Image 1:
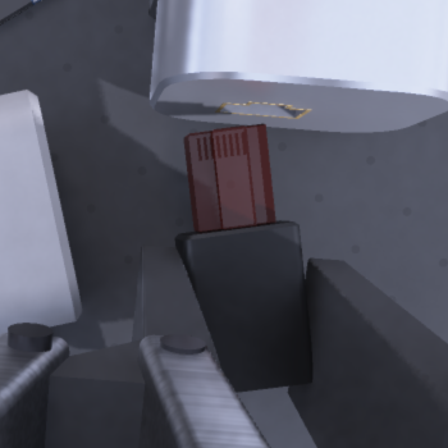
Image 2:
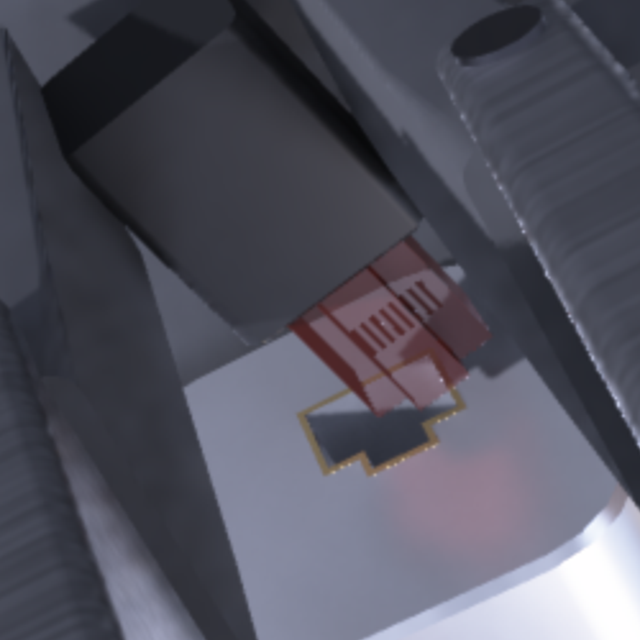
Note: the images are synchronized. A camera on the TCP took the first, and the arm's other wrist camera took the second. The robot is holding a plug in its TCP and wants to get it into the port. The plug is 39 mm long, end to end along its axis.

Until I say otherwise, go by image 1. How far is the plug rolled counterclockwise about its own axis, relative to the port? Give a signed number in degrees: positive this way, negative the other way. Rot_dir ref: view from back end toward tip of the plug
+1
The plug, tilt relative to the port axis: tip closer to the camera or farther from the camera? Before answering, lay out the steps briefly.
If it were straight, the plug would be seen about 81° from end-on
It's seen about 87° from end-on
Its back end leans 87 - 81 = 6° farther from the camera, so its tip points closer to the camera
=> closer
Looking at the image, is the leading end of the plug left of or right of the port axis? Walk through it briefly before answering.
Tip at (223, 130), port at (261, 110)
Gap along the axis ≈ 3.4 mm
Pushed straight in, it lands at (225, 108)
Its miss has a component of 36.6 px left
Scale that way ≈ 6.66 px/mm
Offset = 36.6 / 6.66 = 5.5 mm
=> left
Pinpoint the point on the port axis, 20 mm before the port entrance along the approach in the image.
(250, 241)
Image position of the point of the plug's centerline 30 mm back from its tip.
(244, 323)
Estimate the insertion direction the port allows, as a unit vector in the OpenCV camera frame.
[0.08, -1.00, -0.05]
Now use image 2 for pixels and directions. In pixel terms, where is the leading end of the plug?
(424, 356)
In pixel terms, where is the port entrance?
(379, 411)
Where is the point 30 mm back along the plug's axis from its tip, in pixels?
(206, 133)
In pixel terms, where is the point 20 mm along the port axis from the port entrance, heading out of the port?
(285, 252)
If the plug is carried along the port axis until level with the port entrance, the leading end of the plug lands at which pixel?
(438, 381)
